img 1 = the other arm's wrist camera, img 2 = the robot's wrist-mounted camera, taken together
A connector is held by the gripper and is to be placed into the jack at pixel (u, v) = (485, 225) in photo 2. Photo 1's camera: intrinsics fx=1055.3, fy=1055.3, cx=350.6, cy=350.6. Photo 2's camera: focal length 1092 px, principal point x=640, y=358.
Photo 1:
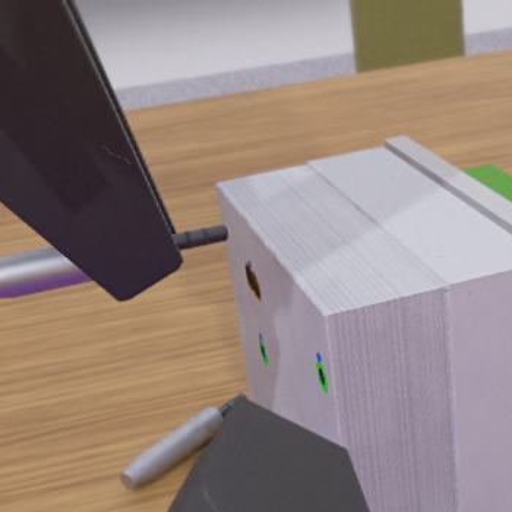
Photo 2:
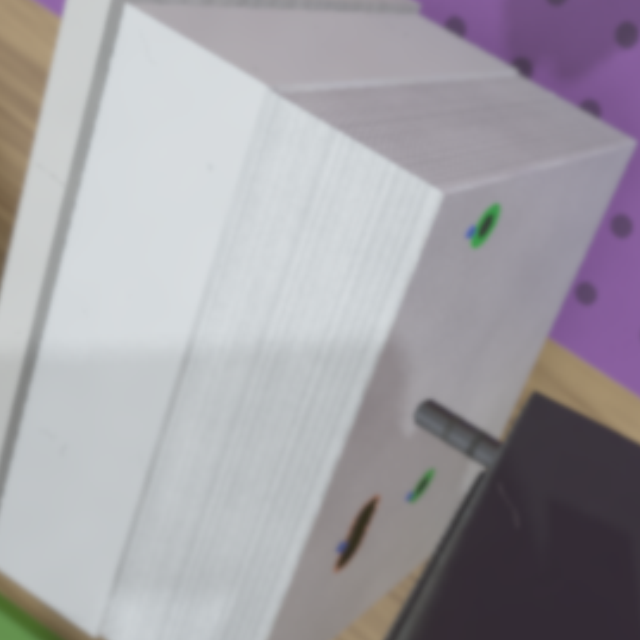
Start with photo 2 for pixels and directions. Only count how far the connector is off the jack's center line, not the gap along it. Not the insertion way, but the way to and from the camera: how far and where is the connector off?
24.1 mm too close to the camera
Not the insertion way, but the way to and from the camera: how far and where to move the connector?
24.1 mm farther from the camera
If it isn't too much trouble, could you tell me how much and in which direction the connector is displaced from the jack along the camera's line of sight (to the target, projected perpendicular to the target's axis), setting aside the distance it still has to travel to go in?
24.1 mm toward the camera
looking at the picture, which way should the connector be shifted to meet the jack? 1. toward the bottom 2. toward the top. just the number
2
